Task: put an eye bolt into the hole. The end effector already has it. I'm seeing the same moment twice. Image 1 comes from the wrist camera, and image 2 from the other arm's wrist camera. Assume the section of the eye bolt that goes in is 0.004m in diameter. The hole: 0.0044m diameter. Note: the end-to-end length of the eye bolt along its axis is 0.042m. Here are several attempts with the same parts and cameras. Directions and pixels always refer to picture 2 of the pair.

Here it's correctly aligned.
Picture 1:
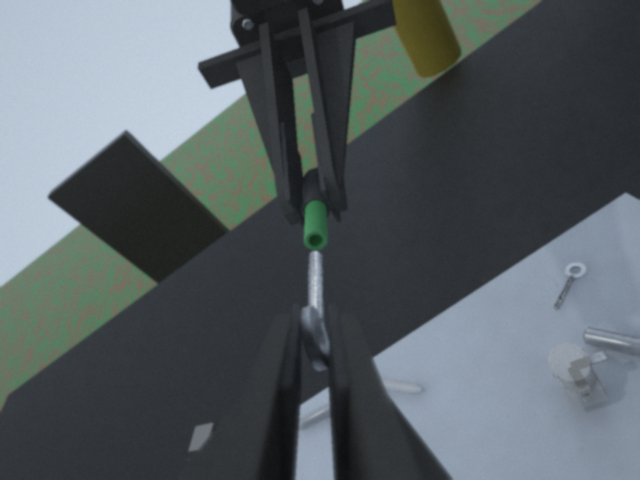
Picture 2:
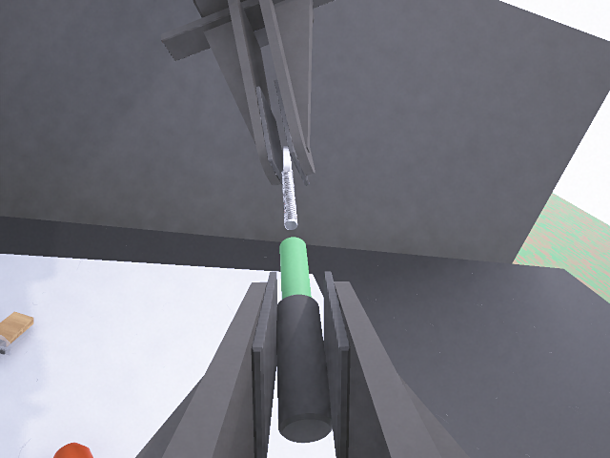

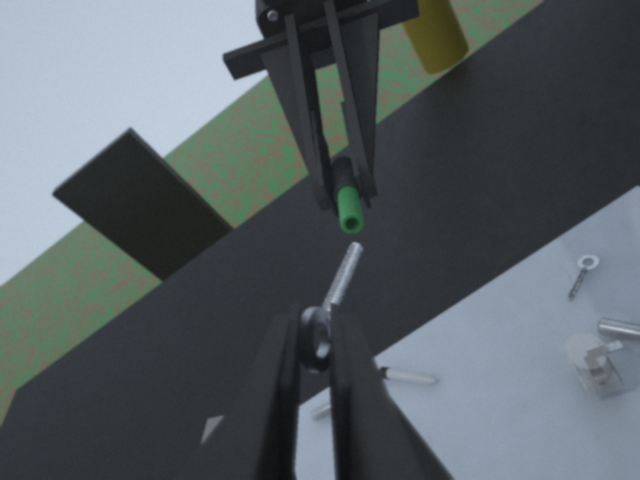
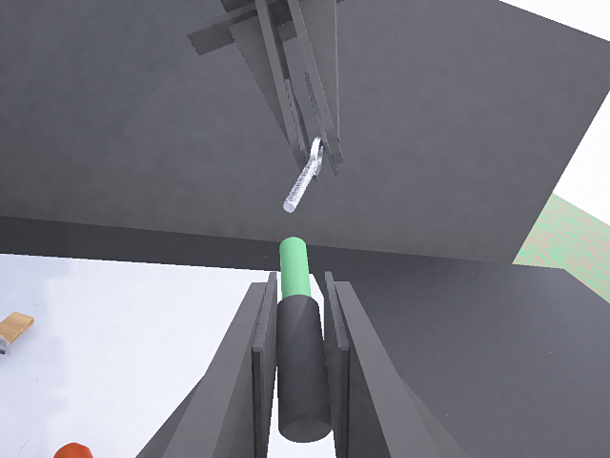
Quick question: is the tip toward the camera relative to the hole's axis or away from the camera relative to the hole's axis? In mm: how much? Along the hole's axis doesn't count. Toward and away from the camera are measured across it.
toward, 1.1 mm

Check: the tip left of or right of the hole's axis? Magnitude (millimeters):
left, 0.3 mm
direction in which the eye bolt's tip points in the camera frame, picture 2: [-0.27, 0.59, -0.76]

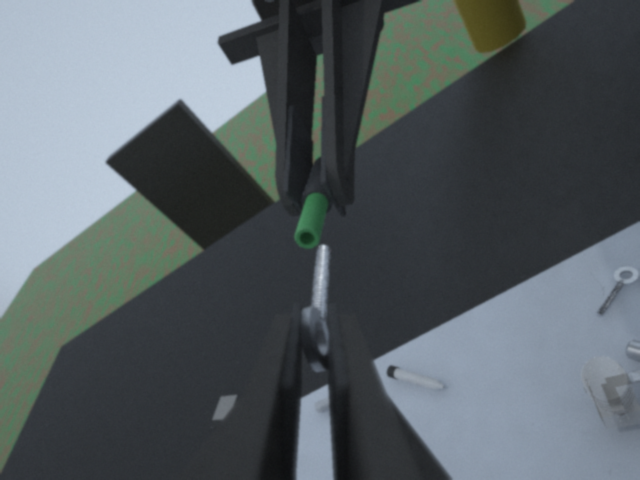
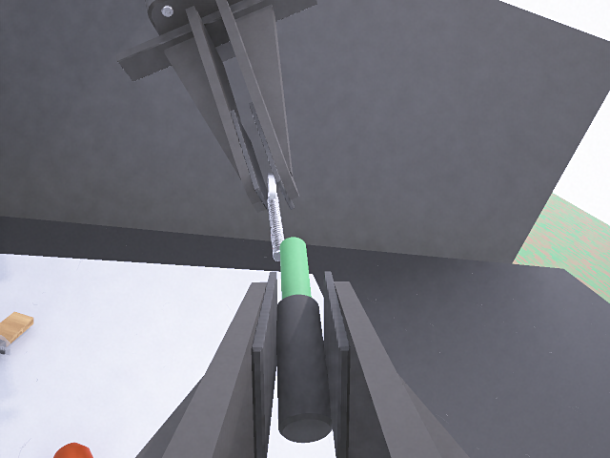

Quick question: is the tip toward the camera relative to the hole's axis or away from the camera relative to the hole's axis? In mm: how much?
away, 4.3 mm

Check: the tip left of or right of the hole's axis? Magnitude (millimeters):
left, 3.8 mm
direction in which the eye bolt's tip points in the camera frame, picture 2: [0.13, 0.59, -0.80]

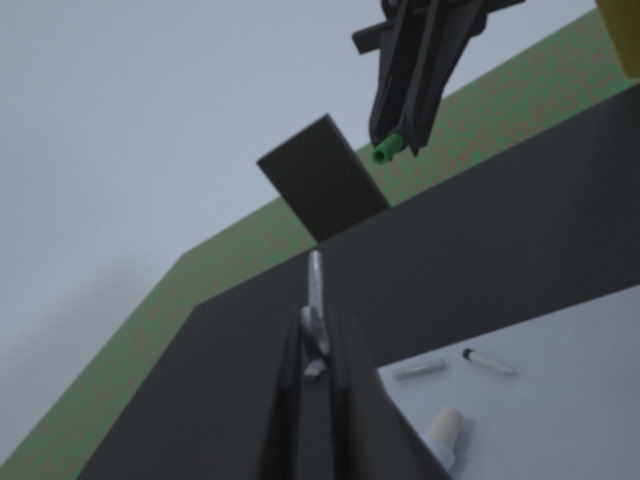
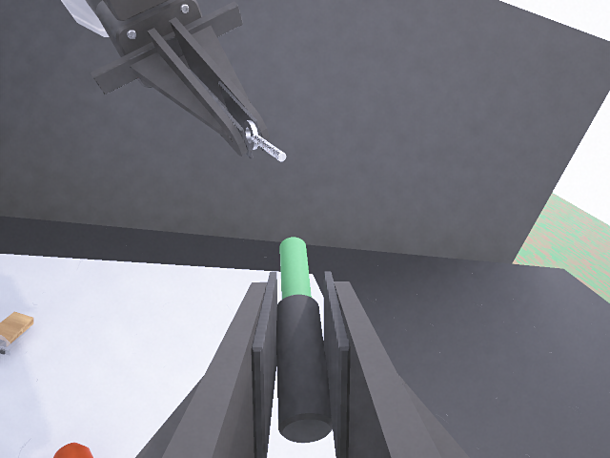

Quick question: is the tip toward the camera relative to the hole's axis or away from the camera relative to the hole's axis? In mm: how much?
away, 9.7 mm

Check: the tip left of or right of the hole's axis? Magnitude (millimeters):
left, 1.5 mm
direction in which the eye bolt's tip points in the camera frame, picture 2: [0.47, 0.44, -0.77]
